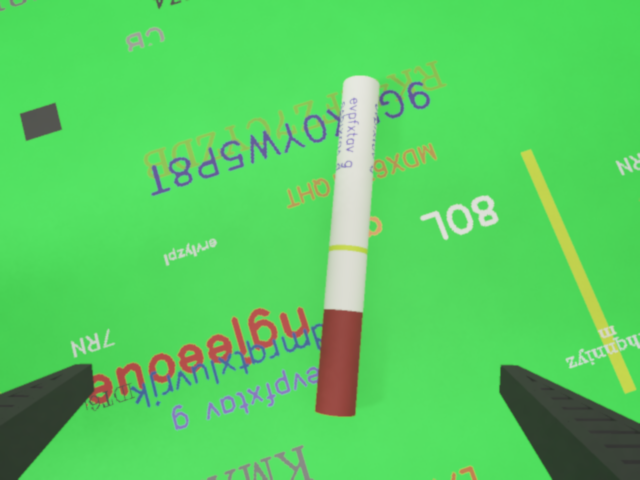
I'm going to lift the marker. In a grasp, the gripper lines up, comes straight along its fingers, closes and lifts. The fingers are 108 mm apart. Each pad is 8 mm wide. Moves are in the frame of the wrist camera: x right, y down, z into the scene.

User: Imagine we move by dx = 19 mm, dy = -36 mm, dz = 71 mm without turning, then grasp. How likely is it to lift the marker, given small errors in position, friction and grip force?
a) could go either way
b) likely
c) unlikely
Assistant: b
